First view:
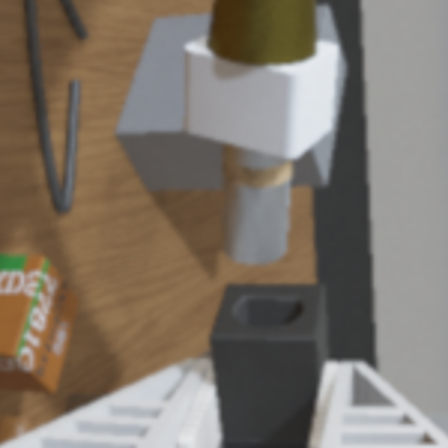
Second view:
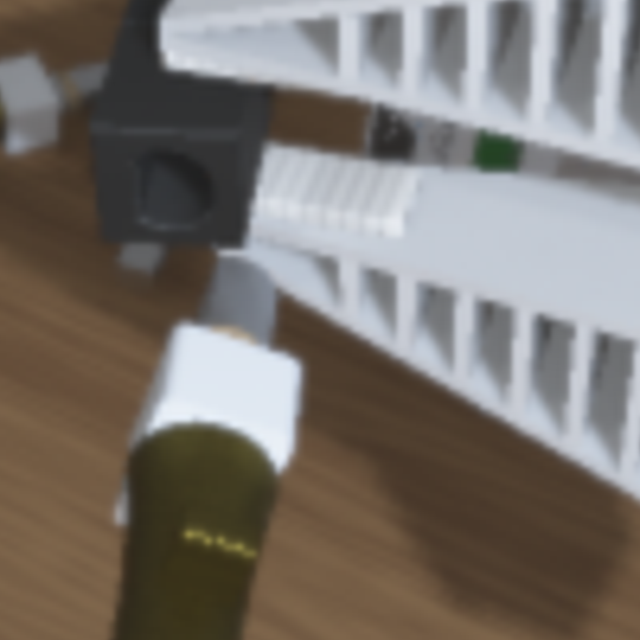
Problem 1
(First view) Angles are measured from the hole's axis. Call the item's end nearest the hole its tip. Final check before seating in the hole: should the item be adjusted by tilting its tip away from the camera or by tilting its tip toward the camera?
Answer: It should be adjusted by tilting its tip 3° toward the camera.
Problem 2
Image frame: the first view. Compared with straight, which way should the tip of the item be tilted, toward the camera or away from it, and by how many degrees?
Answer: Toward the camera, 3°
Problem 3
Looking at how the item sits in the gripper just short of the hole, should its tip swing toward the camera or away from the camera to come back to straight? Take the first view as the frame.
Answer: Its tip should swing 3° toward the camera.
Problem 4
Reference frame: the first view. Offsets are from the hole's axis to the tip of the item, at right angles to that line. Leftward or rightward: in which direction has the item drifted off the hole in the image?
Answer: Leftward
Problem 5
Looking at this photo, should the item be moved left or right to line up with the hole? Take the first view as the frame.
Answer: It should be moved right.
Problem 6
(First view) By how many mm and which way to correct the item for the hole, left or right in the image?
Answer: 1 mm right
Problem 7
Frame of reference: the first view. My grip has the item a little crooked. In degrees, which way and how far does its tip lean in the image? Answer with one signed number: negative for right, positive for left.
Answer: 5°
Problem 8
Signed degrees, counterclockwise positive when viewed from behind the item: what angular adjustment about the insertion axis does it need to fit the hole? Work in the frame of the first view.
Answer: +20
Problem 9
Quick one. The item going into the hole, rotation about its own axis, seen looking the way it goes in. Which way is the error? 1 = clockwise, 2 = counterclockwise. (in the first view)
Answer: 1
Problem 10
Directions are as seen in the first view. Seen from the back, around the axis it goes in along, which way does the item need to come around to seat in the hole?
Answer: Counterclockwise
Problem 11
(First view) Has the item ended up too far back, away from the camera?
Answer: No
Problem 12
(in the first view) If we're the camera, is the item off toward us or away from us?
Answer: toward us
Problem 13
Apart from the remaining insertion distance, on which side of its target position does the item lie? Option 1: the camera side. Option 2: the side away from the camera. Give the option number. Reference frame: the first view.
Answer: 1
